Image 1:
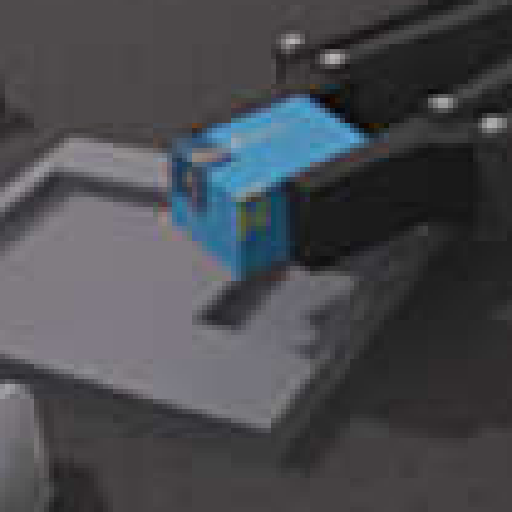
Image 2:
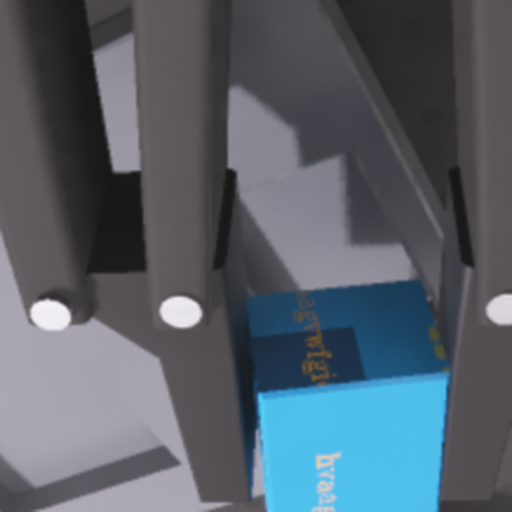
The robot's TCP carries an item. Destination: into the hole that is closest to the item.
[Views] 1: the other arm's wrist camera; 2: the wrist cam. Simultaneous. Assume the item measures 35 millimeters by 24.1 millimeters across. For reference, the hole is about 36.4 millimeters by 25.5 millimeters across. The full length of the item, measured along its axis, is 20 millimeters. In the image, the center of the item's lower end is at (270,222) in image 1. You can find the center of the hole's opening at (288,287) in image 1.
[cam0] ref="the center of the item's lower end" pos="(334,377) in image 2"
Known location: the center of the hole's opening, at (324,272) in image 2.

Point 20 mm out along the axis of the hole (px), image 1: (280,210)
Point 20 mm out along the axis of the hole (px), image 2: (323,360)
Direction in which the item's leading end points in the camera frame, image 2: [-0.16, -0.72, 0.68]
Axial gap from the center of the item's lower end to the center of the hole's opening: 19.4 mm
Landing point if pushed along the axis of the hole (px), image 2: (335,291)
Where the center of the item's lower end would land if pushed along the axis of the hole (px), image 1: (278,297)
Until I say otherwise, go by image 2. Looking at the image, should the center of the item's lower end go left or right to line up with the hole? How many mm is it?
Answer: 1.7 mm left
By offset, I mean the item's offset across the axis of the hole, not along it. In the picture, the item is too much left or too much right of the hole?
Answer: Too much right
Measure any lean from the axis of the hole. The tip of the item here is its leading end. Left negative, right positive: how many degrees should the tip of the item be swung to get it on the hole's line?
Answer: 8.5°
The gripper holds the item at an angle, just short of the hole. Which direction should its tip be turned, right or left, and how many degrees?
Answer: Right, 8.5 degrees
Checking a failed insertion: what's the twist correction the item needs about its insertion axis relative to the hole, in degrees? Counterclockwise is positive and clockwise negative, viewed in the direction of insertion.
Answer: 24.7°
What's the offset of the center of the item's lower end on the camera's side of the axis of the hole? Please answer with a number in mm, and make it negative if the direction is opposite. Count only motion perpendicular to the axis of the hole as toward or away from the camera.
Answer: -4.0
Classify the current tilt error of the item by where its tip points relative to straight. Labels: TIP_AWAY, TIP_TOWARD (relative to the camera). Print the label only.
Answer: TIP_AWAY
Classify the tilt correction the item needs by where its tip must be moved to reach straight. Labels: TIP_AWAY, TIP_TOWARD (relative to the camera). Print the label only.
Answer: TIP_TOWARD
